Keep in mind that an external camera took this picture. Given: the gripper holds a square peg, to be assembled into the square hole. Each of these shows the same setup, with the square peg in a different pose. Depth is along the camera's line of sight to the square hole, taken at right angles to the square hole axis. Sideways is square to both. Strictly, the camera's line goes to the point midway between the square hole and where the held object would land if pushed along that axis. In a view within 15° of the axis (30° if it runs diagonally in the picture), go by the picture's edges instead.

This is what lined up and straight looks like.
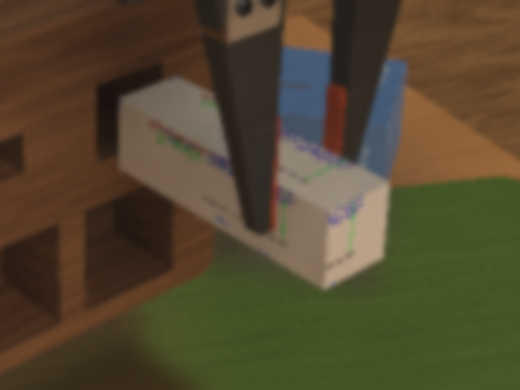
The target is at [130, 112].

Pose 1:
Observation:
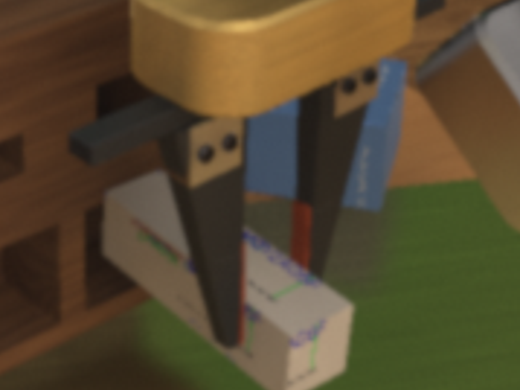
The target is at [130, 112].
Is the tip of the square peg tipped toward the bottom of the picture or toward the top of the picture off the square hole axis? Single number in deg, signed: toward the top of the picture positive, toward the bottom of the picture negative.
5
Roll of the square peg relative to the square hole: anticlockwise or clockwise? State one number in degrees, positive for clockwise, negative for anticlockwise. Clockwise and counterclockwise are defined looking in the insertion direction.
-1
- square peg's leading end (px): [133, 210]

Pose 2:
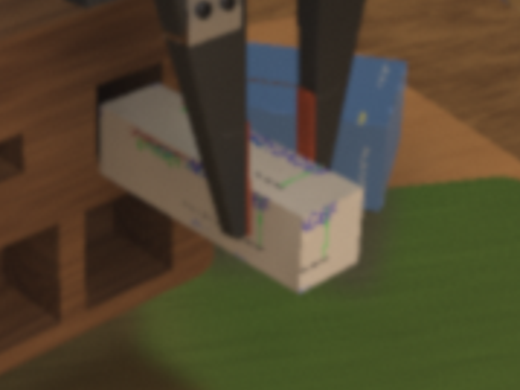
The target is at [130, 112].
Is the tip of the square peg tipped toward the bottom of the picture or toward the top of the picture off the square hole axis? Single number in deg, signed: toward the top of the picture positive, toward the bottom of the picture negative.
0
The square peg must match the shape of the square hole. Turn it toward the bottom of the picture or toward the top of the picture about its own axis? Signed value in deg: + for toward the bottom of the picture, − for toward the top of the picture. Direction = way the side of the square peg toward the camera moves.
0
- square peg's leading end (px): [129, 128]

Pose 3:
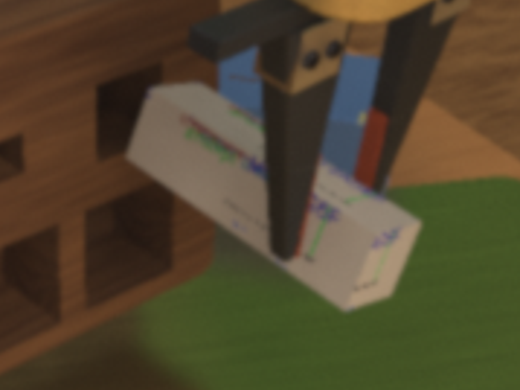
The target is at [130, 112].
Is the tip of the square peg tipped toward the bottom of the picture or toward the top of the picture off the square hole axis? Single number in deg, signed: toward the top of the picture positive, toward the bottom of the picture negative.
4
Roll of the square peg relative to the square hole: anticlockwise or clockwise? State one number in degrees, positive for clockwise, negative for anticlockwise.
16
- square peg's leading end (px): [163, 119]

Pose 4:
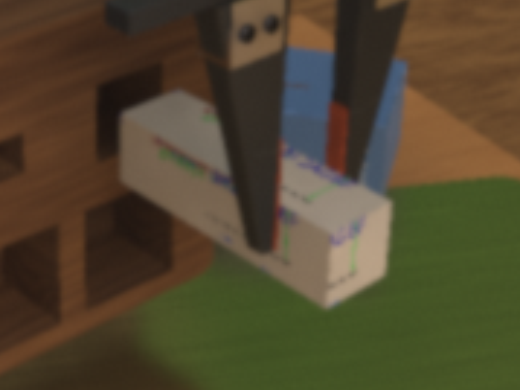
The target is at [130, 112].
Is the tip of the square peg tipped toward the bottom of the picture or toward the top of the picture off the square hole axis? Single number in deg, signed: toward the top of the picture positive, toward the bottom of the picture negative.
1
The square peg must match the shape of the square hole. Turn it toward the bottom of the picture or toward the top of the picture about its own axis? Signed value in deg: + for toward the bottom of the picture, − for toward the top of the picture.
-1
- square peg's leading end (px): [150, 135]

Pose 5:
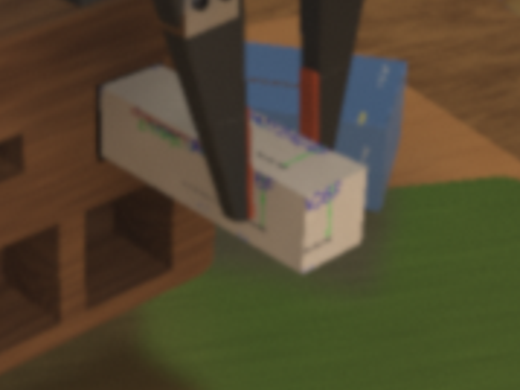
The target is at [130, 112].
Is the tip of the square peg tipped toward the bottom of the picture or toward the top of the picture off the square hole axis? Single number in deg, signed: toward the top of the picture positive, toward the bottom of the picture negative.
0
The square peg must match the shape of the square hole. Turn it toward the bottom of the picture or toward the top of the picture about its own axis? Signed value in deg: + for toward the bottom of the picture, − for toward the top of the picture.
0
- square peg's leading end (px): [130, 109]

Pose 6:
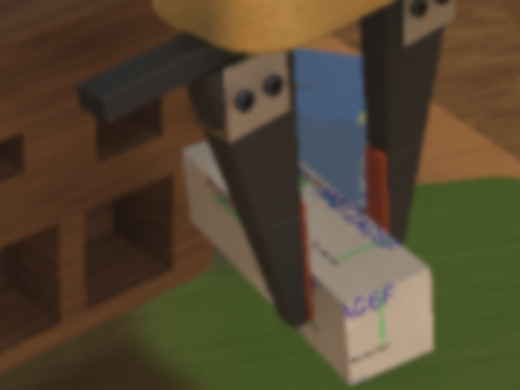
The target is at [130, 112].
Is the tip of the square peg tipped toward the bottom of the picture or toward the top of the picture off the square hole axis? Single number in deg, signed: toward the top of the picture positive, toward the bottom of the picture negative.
9
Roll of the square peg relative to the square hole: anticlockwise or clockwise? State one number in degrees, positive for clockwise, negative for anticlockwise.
-7
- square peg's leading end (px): [223, 172]

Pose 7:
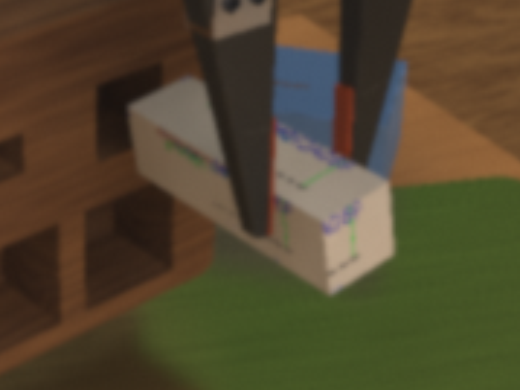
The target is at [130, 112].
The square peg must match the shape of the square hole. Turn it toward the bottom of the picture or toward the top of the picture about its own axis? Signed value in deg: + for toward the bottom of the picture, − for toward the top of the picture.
-9
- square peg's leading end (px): [163, 123]
